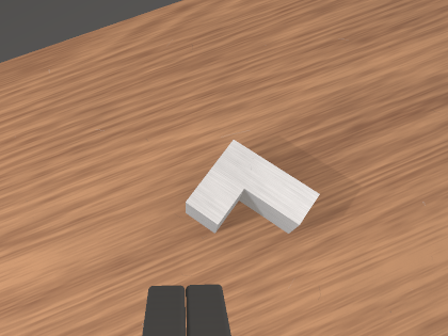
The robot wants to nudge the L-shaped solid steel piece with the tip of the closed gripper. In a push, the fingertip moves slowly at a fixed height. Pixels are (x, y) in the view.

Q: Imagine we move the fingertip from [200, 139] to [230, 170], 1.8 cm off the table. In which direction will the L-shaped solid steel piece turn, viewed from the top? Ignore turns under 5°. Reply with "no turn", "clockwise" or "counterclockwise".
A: no turn
